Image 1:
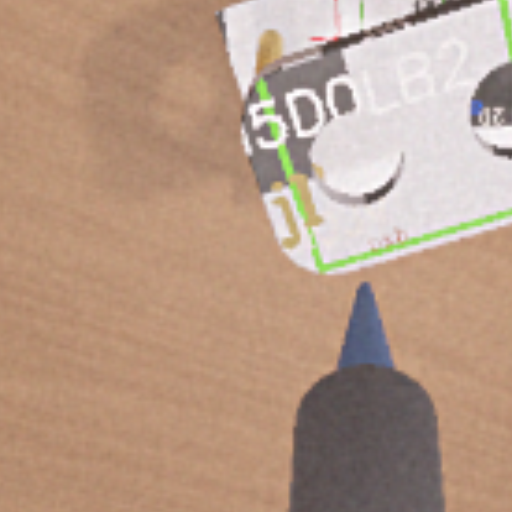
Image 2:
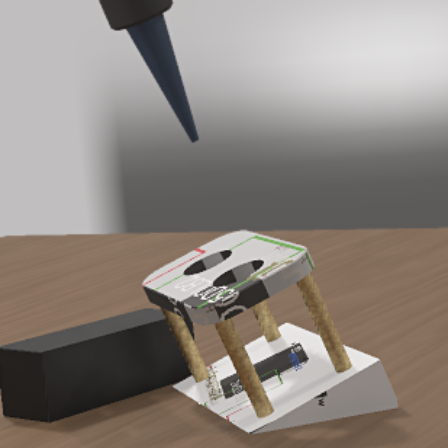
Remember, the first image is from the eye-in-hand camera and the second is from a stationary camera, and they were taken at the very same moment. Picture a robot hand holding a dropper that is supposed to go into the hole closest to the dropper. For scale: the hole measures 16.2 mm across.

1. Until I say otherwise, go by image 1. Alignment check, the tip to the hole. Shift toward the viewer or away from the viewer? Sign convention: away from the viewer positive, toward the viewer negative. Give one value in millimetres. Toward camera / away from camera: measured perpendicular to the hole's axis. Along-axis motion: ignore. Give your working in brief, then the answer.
Image 1: tip at (364,289), hole at (356,160)
Image 2: tip at (195,140), hole at (238,273)
Let g be the gap along the axis, d the offset away from image 1's camera, and s the offset to the right in image 1
s ≈ -0.1 mm
In image 1 it looks 18.1 mm out along the axis: 0.35 g + 0.94 d = 18.1
In image 2 it looks 38.4 mm out along the axis: 0.97 g + 0.01 d + 0.25 s = 38.4
Solving: g = 39.6 mm, d = 4.5 mm
Answer: -4.5
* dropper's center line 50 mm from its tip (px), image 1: (366,484)
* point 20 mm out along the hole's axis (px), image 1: (359,207)
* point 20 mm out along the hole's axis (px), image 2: (209,210)
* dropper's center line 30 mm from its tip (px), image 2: (152,40)
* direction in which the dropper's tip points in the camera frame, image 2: [0.36, 0.88, 0.29]
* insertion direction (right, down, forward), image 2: [0.39, 0.88, 0.27]
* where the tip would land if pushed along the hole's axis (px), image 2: (252,266)
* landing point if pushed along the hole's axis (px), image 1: (357,187)
